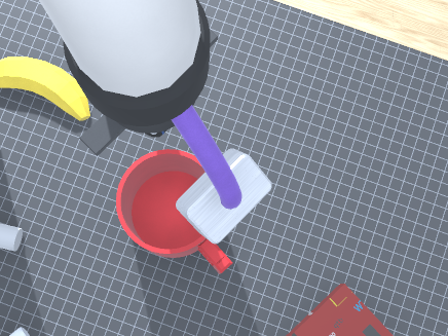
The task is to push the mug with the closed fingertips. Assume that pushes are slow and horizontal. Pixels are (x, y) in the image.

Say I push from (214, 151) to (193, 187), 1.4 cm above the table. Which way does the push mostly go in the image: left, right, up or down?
down

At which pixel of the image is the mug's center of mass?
(176, 213)

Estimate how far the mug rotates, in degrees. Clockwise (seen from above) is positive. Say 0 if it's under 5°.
0
